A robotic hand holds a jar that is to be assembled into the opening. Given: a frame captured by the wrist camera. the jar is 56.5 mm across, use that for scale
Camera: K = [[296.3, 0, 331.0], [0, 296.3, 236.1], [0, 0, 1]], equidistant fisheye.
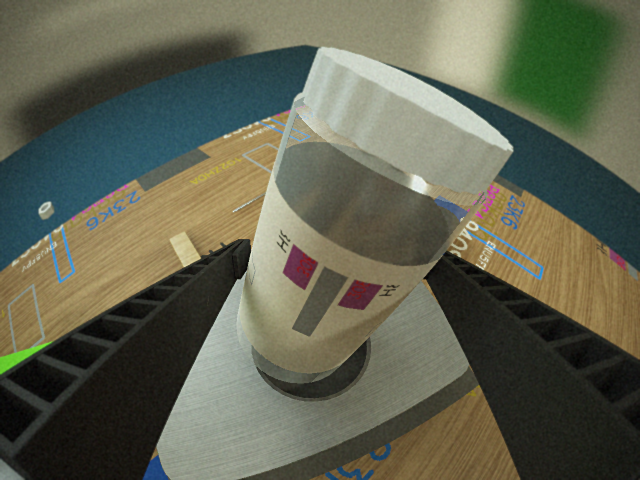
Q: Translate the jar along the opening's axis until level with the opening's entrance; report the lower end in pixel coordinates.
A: [294, 337]
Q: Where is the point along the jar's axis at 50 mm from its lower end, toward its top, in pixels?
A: [328, 266]
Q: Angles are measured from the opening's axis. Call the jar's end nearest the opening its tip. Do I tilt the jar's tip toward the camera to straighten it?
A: No.
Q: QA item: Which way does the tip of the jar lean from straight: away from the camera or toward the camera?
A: The tip leans 3° toward the camera.
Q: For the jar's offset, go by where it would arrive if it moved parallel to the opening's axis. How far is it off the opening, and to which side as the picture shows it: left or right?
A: 8.7 mm to the left
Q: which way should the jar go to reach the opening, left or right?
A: right
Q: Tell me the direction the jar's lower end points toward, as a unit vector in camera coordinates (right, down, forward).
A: [-0.34, 0.70, 0.63]
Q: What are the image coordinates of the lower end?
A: [293, 330]
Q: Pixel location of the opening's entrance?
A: [311, 343]
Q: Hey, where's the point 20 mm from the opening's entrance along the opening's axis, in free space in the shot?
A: [312, 326]
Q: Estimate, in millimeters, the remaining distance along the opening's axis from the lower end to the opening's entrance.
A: 9.0 mm
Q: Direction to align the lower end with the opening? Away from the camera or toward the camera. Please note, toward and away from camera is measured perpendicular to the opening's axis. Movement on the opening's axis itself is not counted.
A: toward
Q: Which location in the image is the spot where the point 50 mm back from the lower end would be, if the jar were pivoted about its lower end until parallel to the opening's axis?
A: [289, 269]
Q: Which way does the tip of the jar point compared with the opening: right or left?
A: Left
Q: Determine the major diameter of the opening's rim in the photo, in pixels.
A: 112 px
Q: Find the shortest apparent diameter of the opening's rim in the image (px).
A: 101 px
